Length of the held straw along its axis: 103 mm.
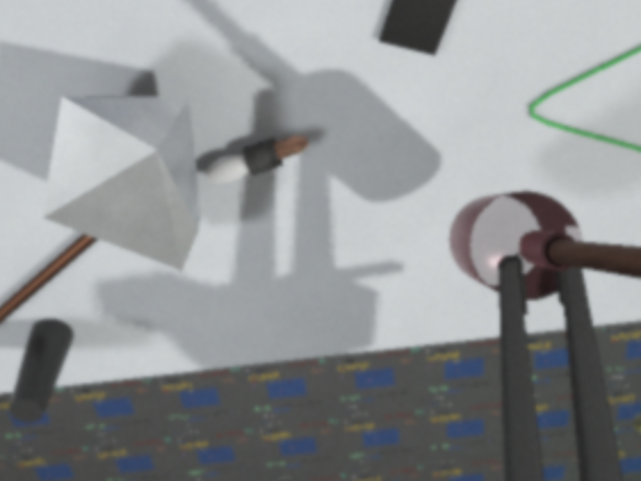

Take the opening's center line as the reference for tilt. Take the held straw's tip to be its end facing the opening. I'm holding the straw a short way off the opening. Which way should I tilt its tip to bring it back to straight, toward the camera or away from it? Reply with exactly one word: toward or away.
away
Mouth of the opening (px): [559, 251]
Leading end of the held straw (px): [561, 252]
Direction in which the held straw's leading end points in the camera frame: [-0.01, 0.04, 1.00]
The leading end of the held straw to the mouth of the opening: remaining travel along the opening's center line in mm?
Unclear at this size: roughly 0 to 6 mm. A closer look would settle it.
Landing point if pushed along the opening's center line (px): [560, 251]
